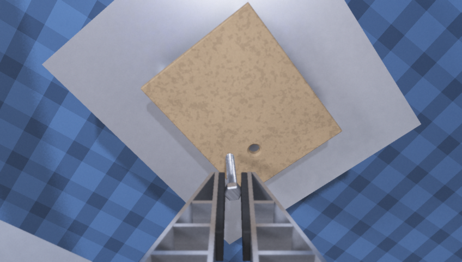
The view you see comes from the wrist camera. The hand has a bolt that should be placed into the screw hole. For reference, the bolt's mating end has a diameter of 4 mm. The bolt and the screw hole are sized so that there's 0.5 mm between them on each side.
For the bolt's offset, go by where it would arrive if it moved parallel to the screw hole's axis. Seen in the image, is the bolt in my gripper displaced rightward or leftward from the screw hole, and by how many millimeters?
Leftward, 11.4 mm
